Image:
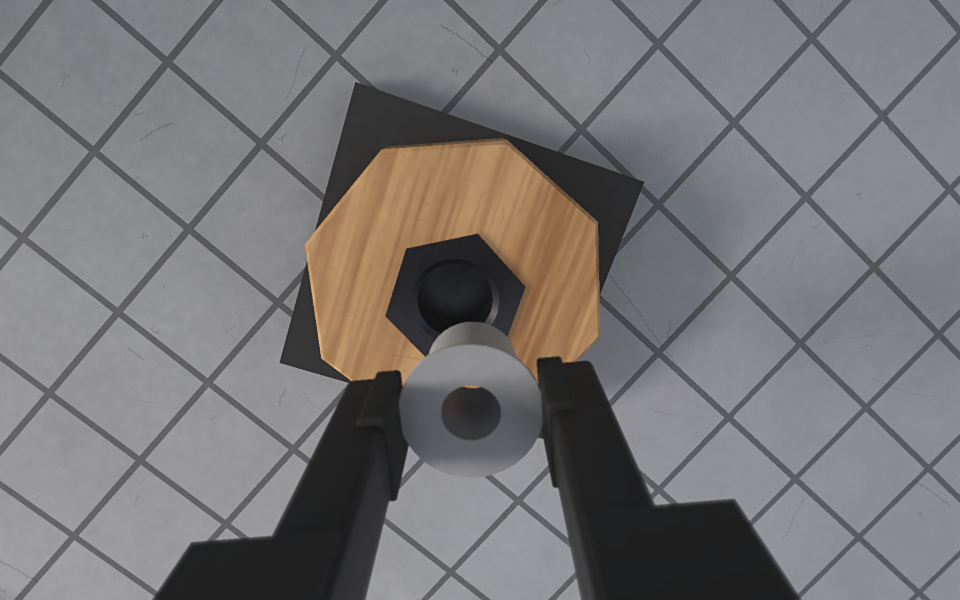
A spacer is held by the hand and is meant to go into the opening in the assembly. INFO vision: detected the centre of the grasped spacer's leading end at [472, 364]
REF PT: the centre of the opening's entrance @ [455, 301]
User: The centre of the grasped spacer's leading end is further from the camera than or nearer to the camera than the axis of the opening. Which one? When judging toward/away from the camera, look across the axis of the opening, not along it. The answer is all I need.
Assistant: Further
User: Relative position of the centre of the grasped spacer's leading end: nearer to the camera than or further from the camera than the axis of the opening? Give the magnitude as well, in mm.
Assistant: Further, 7.0 mm
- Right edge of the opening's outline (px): [493, 300]
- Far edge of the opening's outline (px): [456, 337]
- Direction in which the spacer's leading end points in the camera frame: [0.00, -0.27, 0.96]
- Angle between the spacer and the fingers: 0.0 degrees
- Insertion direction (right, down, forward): [-0.04, -0.27, 0.96]
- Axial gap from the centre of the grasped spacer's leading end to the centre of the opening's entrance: 41.2 mm
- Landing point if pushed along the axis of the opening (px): [469, 320]
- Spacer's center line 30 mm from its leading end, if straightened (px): [475, 410]
